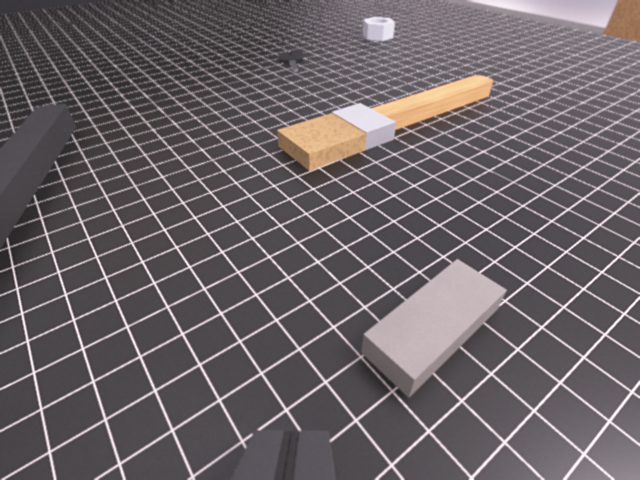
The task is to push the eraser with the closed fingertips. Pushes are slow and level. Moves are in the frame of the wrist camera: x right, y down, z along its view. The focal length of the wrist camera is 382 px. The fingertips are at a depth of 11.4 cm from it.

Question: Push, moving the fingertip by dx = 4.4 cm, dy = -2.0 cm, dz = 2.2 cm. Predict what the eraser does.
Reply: It slides, and turns counterclockwise by about 15° (seen from above).

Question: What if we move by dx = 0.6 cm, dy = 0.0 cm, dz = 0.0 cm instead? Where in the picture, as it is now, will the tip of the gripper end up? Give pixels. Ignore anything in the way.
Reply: (311, 449)
